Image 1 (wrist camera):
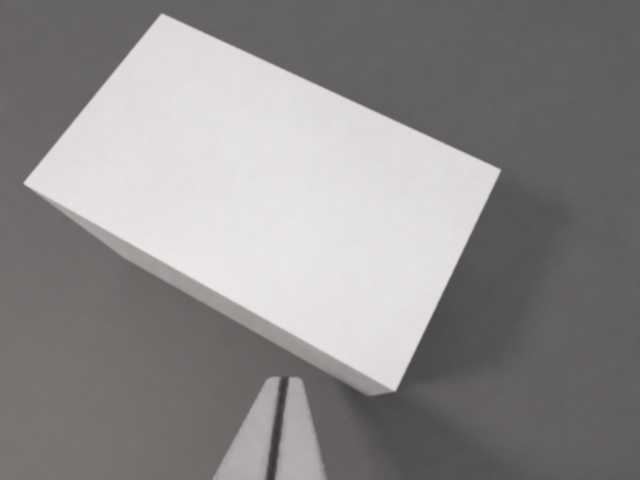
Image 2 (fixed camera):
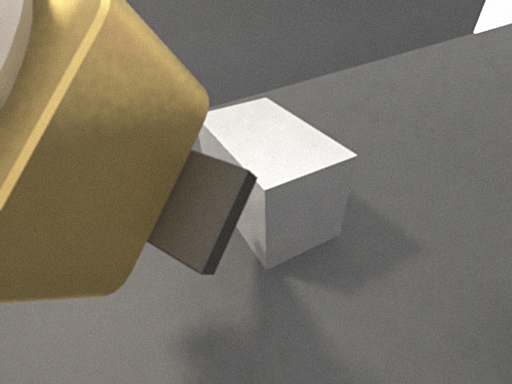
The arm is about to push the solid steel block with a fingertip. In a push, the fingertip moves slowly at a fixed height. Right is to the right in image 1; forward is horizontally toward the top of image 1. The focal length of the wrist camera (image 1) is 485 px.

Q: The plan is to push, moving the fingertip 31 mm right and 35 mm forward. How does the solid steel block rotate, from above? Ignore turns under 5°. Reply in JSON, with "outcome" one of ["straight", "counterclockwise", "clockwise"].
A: {"outcome": "counterclockwise"}

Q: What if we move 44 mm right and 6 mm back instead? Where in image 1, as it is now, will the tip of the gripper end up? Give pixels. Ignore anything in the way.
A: [454, 409]

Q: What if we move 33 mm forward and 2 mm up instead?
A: [288, 257]

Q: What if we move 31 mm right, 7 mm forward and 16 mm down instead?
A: [393, 359]

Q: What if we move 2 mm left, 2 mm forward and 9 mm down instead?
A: [281, 378]
